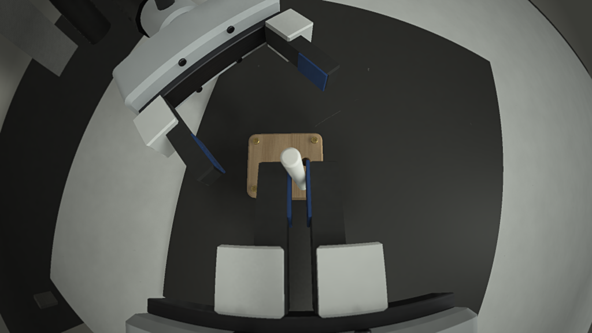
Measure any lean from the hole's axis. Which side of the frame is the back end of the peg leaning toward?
Left

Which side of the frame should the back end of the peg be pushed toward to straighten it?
Right

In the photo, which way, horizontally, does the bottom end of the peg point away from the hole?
Right

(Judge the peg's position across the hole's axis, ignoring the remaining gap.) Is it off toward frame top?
No

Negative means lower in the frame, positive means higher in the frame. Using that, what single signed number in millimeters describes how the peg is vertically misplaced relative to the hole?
-17.5 mm

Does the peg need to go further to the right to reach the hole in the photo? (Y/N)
Y

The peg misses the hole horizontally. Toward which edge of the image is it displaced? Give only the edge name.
left
